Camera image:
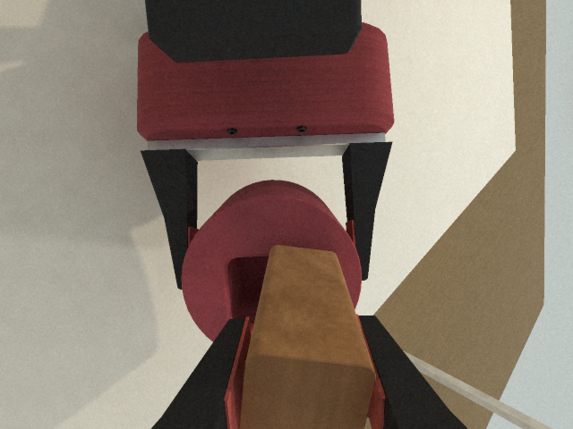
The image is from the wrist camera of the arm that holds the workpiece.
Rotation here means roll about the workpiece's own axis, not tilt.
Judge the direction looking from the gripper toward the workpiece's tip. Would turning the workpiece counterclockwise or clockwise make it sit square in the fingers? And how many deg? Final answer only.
Counterclockwise, 9 degrees
